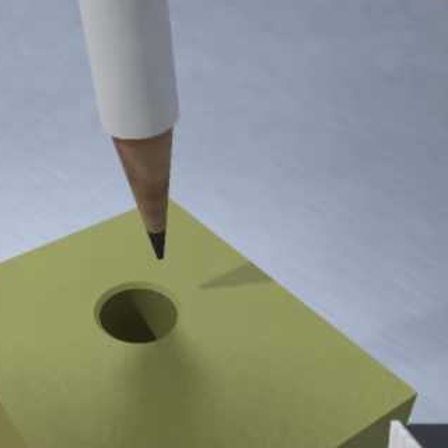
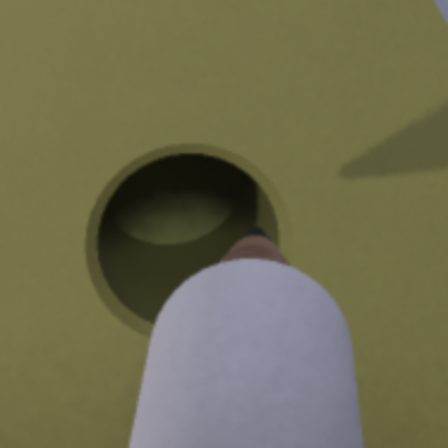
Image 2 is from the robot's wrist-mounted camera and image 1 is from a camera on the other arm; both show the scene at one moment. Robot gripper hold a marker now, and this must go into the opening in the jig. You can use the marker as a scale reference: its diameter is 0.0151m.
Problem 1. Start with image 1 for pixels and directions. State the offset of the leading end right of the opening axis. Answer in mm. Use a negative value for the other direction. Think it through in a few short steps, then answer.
Leading end at [160, 257], opening at [138, 311]
Gap along the axis ≈ 12.1 mm
Pushed straight in, it lands at [160, 297]
Its miss has a component of 21.9 px right
Scale that way ≈ 4.33 px/mm
Offset = 21.9 / 4.33 = 5.1 mm
So: 5.1
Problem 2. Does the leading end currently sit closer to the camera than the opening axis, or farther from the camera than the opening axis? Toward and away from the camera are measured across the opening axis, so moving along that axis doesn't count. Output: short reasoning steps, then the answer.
Image 1: leading end at [160, 257], opening at [138, 311]
Image 2: leading end at [256, 234], opening at [189, 245]
Let g be the gap along the axis, d the offset away from image 1's camera, and s the offset to the right in image 1
s ≈ 5.1 mm
In image 1 it looks 11.7 mm out along the axis: 0.72 g + 0.69 d - 0.02 s = 11.7
In image 2 it looks 0.7 mm out along the axis: 0.27 g - 0.92 d + 0.3 s = 0.7
Solving: g = 12.1 mm, d = 4.5 mm
So: Farther
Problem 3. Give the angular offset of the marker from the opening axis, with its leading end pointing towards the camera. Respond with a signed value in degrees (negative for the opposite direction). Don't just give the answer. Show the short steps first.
Leading end at [160, 257]
50 mm back along its center line: [129, 44]
If it were straight, that would be at [161, 40]
The difference has a component of 1.6 px closer to the camera
At about 2.17 px/mm, that's 1.6 / 2.17 = 0.7 mm
Its back end leans asin(0.7 / 50) = 1° that way, so its leading end points farther from the camera
So: -1
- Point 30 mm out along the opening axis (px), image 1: [136, 202]
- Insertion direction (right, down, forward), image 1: [0.04, 0.80, 0.60]
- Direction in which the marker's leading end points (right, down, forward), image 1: [0.15, 0.78, 0.60]
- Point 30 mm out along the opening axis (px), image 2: [214, 337]
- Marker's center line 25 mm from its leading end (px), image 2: [252, 316]
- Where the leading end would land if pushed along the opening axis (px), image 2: [243, 203]
